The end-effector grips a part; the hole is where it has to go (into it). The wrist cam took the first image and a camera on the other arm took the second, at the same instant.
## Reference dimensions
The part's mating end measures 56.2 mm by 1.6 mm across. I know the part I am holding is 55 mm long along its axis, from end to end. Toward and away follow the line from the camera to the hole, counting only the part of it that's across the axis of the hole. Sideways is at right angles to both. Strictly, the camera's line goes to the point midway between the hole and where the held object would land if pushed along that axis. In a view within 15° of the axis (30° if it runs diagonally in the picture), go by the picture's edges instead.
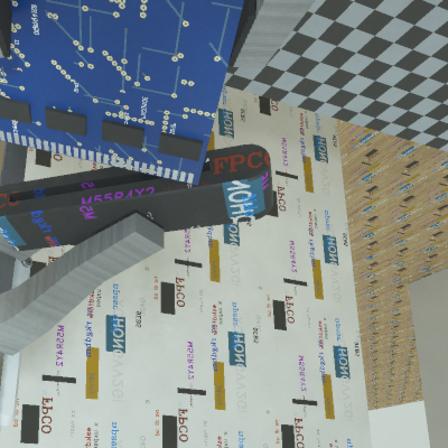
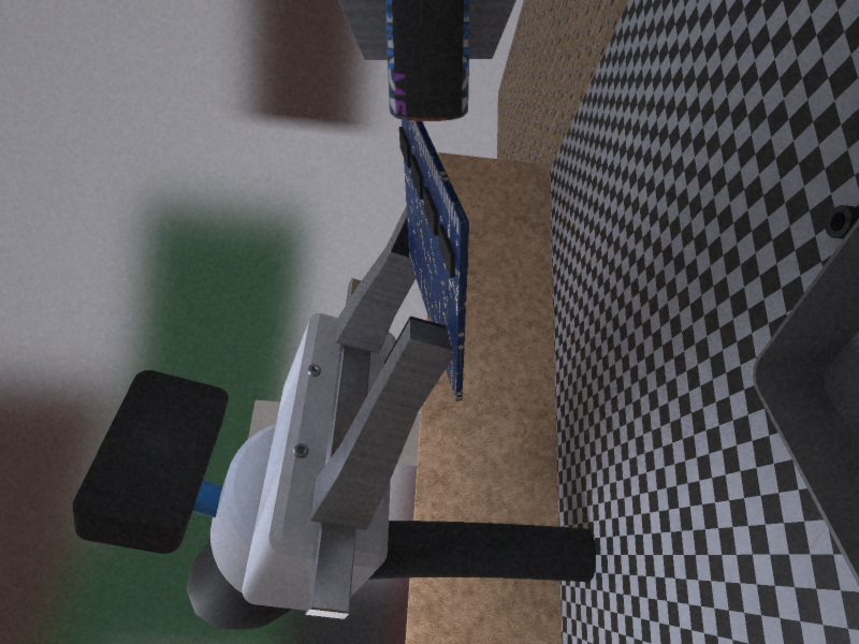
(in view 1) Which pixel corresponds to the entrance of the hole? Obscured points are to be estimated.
(104, 182)

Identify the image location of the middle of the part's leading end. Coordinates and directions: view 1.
(92, 159)

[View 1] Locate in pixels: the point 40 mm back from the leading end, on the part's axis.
(91, 23)

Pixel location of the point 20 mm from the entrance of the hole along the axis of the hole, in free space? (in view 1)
(80, 133)

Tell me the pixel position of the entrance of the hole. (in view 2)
(431, 88)

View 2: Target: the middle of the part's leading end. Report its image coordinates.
(429, 142)

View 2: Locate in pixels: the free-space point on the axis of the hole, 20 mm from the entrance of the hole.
(431, 186)

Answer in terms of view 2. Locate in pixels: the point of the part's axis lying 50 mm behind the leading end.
(432, 308)

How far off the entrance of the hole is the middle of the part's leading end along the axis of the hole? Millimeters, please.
11 mm

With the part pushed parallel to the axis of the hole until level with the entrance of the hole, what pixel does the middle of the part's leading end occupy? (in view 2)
(428, 88)

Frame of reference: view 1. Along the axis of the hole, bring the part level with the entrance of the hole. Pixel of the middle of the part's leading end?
(104, 184)

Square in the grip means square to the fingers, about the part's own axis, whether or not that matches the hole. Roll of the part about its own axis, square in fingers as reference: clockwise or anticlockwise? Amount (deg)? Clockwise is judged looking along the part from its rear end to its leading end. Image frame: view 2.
clockwise, 13°

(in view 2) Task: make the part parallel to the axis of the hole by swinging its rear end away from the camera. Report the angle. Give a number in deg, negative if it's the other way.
-18

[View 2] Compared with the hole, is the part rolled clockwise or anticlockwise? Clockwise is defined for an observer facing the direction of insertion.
clockwise
